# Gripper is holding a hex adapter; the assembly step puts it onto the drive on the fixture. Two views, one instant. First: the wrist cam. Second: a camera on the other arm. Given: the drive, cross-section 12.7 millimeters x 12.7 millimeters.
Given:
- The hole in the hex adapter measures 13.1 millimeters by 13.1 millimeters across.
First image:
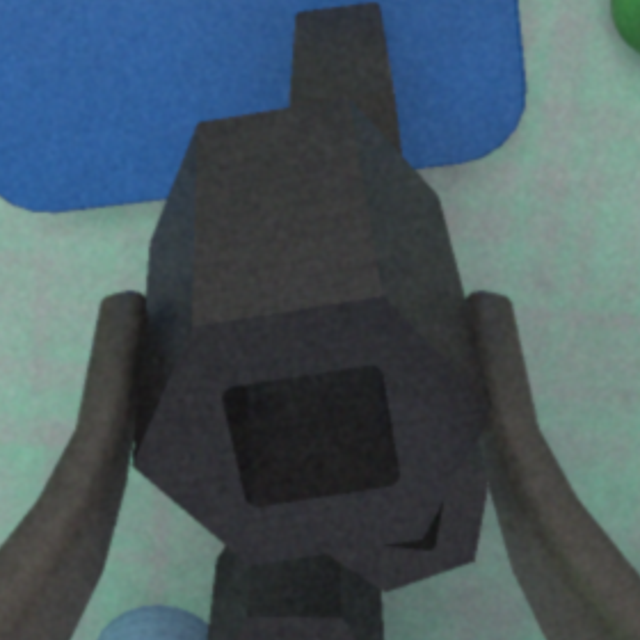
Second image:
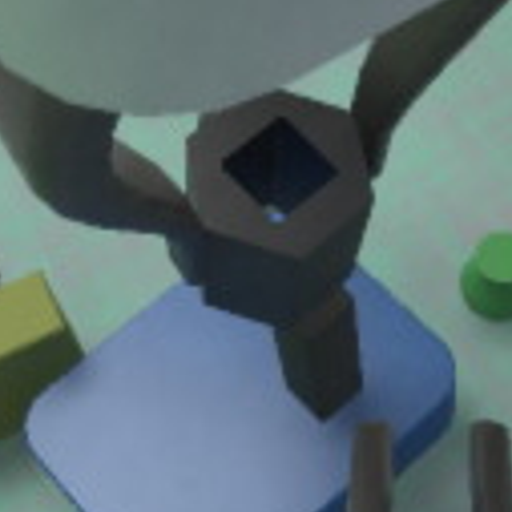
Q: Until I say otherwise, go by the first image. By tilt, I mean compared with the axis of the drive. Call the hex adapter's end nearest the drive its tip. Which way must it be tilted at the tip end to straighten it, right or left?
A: right
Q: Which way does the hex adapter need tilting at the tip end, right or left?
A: Right
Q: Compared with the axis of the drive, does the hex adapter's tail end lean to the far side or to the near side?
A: Far side
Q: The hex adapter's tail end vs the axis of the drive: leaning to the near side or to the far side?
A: Far side
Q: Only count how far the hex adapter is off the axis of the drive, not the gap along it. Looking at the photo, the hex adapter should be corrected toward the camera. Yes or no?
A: No
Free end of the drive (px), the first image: [347, 146]
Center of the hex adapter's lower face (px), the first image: [293, 217]
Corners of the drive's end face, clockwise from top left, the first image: [287, 102], [394, 89], [406, 189], [301, 202]
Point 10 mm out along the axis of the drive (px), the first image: [349, 177]
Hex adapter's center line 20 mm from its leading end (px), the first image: [304, 341]
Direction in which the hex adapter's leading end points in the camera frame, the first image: [-0.05, -0.44, 0.89]
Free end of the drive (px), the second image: [309, 298]
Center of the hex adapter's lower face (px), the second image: [268, 251]
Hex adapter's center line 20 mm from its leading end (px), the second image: [274, 202]
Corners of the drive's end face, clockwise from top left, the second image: [262, 297], [312, 256], [356, 298], [306, 341]
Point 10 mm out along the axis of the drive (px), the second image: [305, 273]
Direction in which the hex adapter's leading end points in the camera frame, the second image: [-0.16, 0.42, 0.89]
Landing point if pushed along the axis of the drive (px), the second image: [281, 311]
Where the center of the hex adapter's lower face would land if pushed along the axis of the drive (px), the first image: [297, 140]
